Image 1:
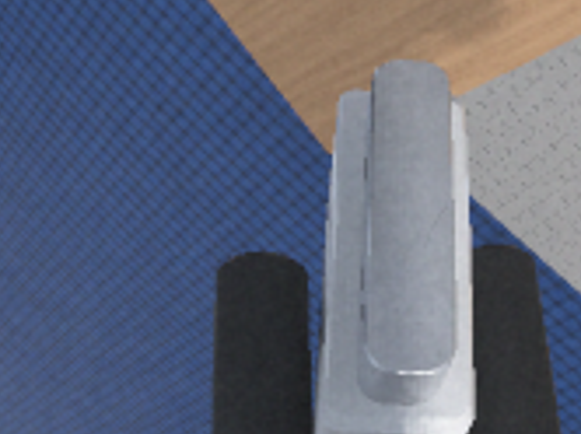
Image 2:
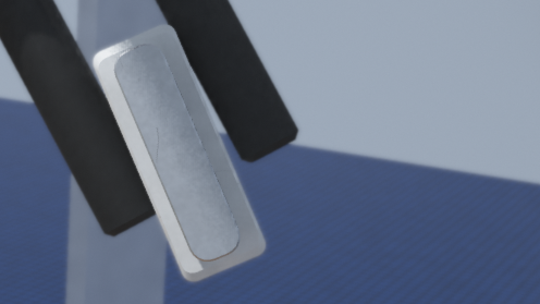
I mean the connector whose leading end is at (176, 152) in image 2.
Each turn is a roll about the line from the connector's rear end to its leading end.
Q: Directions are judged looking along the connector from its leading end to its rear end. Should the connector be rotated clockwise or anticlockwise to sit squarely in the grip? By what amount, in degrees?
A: Anticlockwise, 5°
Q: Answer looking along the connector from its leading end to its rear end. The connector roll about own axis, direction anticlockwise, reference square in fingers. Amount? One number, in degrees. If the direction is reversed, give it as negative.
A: -5
